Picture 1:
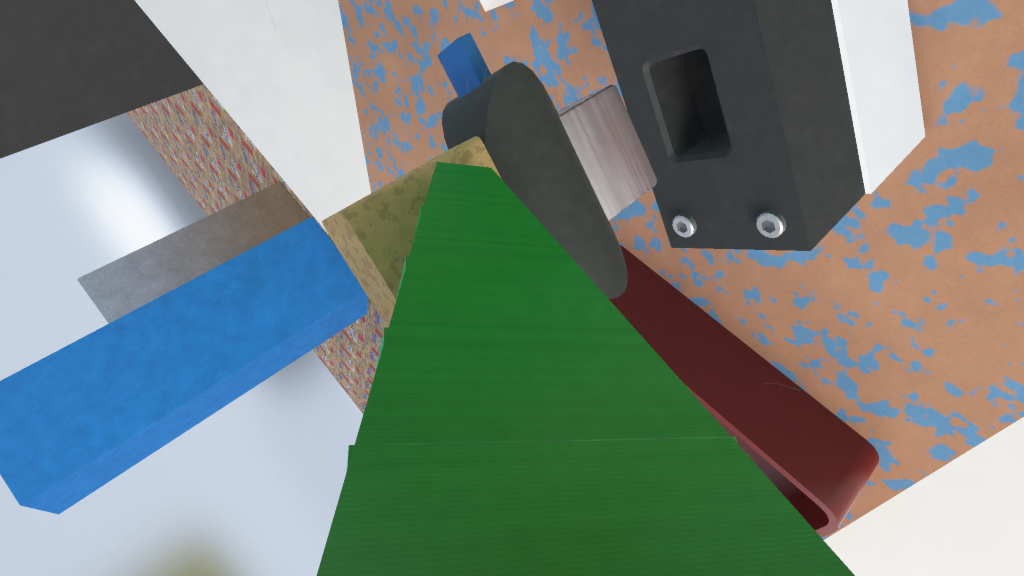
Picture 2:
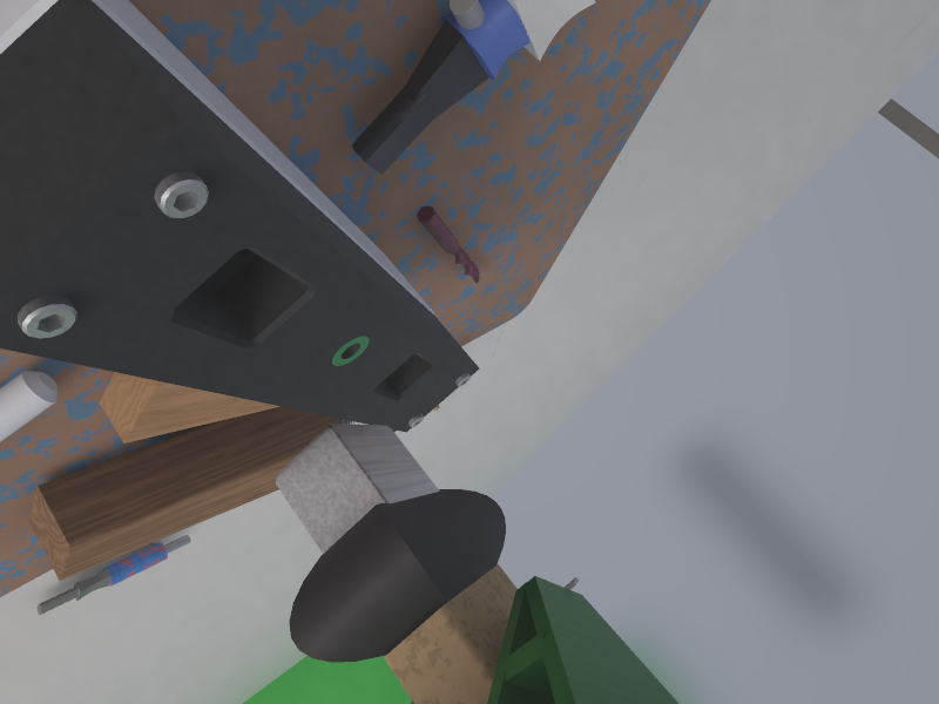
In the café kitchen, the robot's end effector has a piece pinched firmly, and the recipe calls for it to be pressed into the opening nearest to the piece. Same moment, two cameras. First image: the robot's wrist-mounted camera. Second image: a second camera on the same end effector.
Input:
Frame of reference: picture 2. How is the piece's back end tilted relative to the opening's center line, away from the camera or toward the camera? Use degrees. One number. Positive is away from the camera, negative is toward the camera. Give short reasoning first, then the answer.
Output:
Leading end at (334, 449)
30 mm back along its center line: (483, 653)
If it were straight, that would be at (482, 653)
The difference has a component of 0.5 px toward the camera
At about 0.77 px/mm, that's 0.5 / 0.77 = 0.6 mm
Its back end leans asin(0.6 / 30) = 1° that way, so its leading end points away from the camera
Answer: -1

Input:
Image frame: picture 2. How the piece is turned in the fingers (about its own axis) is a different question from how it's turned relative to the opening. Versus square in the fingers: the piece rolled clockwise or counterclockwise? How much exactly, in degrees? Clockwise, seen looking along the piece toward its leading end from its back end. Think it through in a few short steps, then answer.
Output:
Across its leading end, its midline runs from (309, 473) to (360, 424)
Square in the fingers, that would run from (321, 469) to (348, 427)
So it's rolled about 27° clockwise
Answer: 27° clockwise

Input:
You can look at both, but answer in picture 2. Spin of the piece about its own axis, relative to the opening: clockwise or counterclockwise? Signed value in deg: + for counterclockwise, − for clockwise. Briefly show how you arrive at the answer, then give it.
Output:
Across its leading end, its midline runs from (309, 473) to (360, 424)
Matched to the opening, that would run from (307, 473) to (362, 424)
So it's rolled about 7° counterclockwise
Answer: 7

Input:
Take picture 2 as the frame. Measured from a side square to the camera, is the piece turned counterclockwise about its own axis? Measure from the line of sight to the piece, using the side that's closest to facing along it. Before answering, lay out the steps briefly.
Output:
Across its leading end, its midline runs from (309, 473) to (360, 424)
Square to the camera, that would run from (303, 472) to (365, 426)
So it's rolled about 25° counterclockwise
Answer: Yes

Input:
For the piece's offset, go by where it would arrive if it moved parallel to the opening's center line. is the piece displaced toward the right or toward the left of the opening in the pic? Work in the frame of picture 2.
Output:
toward the left

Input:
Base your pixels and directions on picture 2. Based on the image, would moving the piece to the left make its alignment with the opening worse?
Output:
Yes
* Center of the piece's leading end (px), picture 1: (614, 141)
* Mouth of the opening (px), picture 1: (686, 108)
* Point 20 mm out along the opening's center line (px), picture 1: (614, 155)
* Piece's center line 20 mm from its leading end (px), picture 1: (520, 204)
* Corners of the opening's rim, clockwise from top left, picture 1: (644, 66), (702, 48), (729, 152), (672, 159)
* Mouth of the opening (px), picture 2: (250, 302)
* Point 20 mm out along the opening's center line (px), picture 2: (334, 416)
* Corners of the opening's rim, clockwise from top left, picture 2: (172, 316), (246, 250), (313, 292), (253, 345)
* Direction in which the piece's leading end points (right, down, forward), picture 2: [-0.62, -0.72, 0.30]
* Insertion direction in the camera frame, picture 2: [-0.62, -0.73, 0.28]
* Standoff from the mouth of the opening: 22.3 mm
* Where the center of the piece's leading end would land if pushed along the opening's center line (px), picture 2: (244, 324)
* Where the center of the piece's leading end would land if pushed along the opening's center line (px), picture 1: (698, 88)
